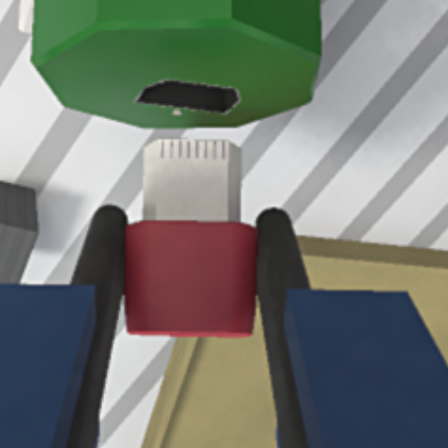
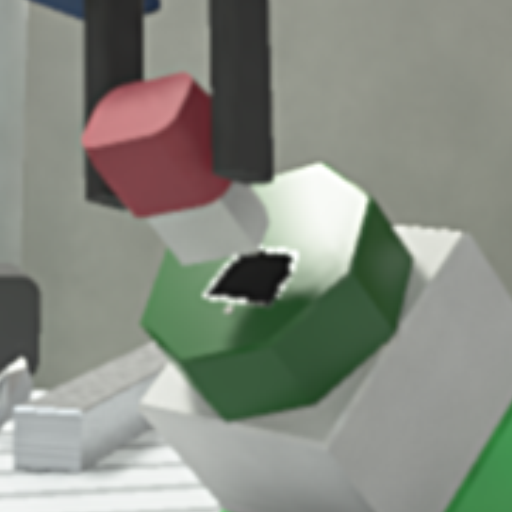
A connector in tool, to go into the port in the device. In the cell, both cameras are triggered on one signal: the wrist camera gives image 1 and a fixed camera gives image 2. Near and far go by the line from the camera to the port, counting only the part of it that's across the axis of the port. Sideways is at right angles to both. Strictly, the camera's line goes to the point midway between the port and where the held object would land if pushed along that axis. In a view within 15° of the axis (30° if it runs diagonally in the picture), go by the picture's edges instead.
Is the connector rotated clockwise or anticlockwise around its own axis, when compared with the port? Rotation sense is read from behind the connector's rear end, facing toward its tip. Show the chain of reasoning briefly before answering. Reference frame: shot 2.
Across its tip, its midline runs from (193, 242) to (268, 228)
Matched to the port, that would run from (199, 232) to (262, 239)
So it's rolled about 18° anticlockwise
So: Anticlockwise
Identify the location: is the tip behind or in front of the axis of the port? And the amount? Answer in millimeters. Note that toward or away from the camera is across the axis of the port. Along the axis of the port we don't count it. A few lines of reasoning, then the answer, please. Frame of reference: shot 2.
Shot 2: tip at (230, 235), port at (254, 275)
Shot 1: tip at (193, 148), port at (191, 96)
Let g be the gap along the axis, d the offset away from shot 2's camera, and s the offset to the right in shot 2
s ≈ 1.0 mm
In shot 2 it looks 9.7 mm out along the axis: 0.83 g + 0.56 d = 9.7
In shot 1 it looks 10.5 mm out along the axis: 0.94 g - 0.26 d - 0.24 s = 10.5
Solving: g = 11.5 mm, d = 0.3 mm
So: 0.3 mm behind
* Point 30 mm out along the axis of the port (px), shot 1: (188, 238)
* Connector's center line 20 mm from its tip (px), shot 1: (191, 245)
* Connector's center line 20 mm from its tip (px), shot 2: (181, 170)
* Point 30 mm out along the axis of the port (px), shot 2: (182, 179)
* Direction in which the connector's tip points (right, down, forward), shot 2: [0.49, 0.68, 0.54]
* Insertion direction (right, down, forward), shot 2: [0.49, 0.68, 0.54]
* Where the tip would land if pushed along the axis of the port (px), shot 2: (258, 272)
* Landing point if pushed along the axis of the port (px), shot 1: (194, 94)
